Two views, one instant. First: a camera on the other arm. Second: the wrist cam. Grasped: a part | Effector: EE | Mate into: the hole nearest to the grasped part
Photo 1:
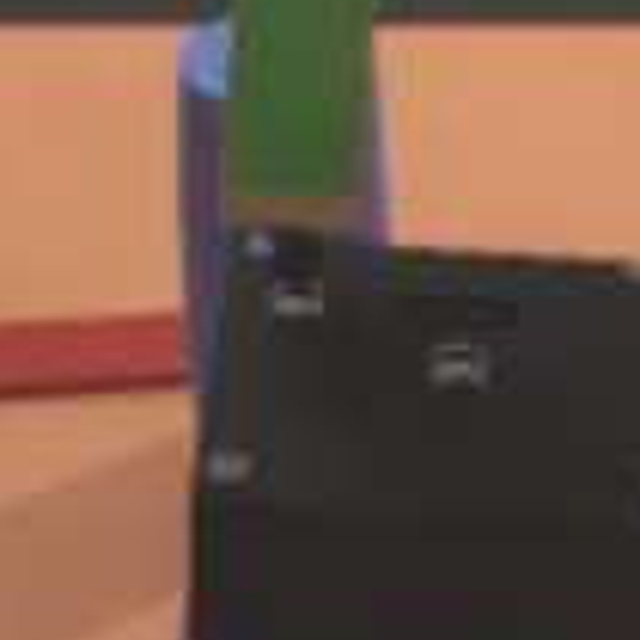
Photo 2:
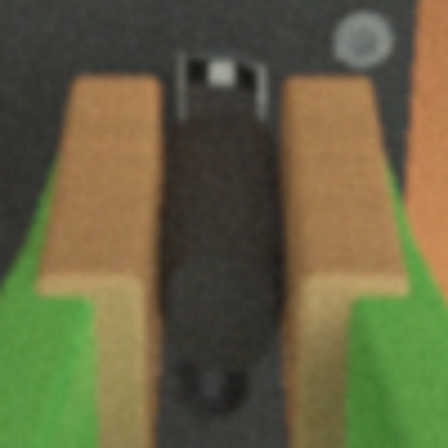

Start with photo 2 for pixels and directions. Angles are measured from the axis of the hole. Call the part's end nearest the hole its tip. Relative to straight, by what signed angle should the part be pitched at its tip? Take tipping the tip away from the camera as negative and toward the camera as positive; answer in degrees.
+4°
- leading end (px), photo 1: (297, 271)
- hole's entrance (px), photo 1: (296, 299)
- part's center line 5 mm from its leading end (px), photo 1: (296, 245)
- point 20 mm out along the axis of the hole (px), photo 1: (300, 197)
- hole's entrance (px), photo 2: (221, 95)
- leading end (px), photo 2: (221, 121)
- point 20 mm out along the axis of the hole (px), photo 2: (221, 196)
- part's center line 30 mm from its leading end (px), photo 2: (221, 271)
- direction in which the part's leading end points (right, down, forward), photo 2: [0.00, -0.24, 0.97]
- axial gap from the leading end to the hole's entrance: 5.6 mm
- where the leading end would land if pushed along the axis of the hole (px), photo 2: (221, 95)
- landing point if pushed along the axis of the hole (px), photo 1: (296, 299)
